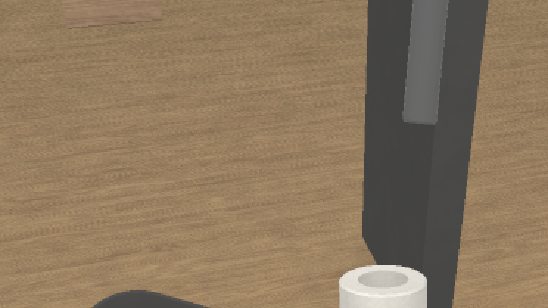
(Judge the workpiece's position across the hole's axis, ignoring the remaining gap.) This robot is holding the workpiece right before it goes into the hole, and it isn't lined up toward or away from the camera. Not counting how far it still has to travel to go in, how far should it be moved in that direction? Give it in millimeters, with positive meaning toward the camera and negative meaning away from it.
+90.4 mm
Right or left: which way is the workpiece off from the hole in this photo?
It's off to the right.
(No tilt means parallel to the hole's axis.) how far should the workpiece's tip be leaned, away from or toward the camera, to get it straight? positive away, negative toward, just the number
+10°
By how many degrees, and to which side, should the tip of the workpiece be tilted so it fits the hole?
5° to the right
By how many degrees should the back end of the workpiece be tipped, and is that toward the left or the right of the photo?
5°, toward the left.
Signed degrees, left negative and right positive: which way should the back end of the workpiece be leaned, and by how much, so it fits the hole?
-5°
